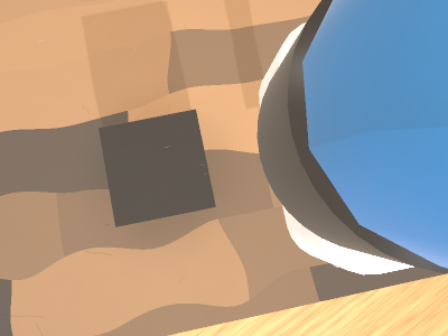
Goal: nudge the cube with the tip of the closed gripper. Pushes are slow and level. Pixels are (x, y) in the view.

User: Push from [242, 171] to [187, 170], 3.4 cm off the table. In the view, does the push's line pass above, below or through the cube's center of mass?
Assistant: Through it

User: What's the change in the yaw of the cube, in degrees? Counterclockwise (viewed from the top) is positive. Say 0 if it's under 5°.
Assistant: 0
